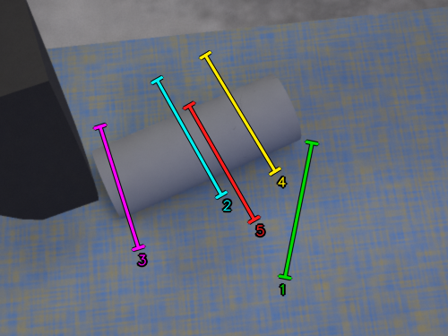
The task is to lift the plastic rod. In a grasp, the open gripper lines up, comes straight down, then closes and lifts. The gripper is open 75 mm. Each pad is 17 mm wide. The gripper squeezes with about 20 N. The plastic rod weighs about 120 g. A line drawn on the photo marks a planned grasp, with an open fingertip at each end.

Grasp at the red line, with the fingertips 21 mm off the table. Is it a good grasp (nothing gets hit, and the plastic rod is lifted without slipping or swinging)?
Yes.
